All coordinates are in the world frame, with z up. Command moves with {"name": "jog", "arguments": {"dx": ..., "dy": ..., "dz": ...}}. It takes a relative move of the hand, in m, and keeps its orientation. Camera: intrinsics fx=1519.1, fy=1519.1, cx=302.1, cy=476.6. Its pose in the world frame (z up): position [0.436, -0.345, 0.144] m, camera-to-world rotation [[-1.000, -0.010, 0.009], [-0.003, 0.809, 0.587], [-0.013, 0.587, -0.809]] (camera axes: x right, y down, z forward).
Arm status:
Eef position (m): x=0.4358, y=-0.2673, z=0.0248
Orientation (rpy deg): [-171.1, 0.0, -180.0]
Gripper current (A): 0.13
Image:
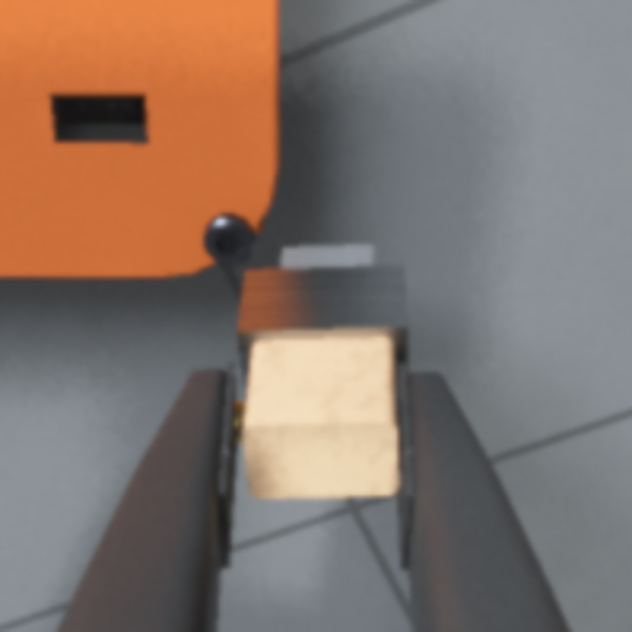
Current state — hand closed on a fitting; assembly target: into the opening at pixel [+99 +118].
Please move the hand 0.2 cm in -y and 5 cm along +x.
{"name": "jog", "arguments": {"dx": 0.0500, "dy": -0.0020, "dz": 0.0000}}
